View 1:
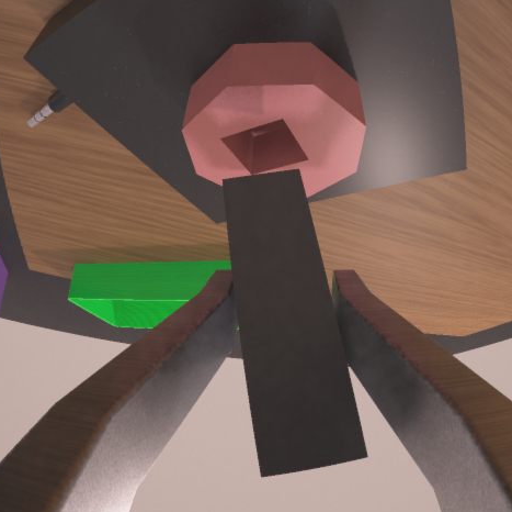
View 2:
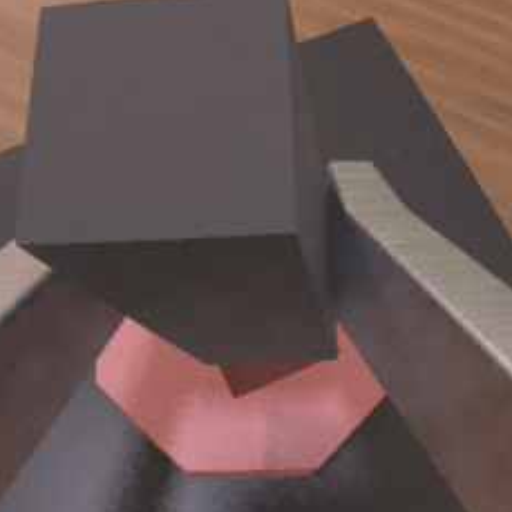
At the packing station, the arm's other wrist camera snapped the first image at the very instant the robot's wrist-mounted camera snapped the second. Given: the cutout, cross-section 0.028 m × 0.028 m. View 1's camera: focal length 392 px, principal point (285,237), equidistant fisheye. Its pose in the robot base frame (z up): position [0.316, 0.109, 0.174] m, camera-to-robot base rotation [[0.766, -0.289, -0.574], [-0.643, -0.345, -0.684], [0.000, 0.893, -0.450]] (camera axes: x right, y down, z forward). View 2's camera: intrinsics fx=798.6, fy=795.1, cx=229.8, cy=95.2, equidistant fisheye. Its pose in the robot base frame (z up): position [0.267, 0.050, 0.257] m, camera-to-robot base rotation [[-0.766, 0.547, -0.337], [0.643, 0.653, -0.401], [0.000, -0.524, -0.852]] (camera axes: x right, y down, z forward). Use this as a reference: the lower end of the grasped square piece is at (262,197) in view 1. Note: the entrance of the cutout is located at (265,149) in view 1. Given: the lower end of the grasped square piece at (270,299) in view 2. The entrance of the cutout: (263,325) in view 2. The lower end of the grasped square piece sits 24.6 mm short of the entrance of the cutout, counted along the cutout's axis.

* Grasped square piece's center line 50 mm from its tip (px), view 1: (284,320)
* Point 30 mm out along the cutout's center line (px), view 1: (263,210)
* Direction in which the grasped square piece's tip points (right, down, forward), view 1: [-0.17, -0.84, 0.52]
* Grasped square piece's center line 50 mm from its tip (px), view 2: (230,235)
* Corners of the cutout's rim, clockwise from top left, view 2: (187,296), (291,254), (340,352), (233,399)
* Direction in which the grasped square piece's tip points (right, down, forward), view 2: [0.17, 0.44, 0.88]
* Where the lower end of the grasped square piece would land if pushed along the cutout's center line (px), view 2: (265,328)
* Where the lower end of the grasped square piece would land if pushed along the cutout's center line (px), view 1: (264,147)
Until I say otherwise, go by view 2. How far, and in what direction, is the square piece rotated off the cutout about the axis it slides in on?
23.6 degrees clockwise
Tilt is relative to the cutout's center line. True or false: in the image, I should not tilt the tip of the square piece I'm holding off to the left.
False
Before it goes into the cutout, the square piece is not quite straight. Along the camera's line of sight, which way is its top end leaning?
Toward the camera
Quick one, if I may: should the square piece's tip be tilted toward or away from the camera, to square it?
Toward
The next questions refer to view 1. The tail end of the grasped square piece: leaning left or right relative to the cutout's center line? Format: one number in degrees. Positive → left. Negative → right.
-9.3
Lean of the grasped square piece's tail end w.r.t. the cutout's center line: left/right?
Right
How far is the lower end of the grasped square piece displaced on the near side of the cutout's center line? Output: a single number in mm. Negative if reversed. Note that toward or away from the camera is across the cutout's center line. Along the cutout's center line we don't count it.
0.8
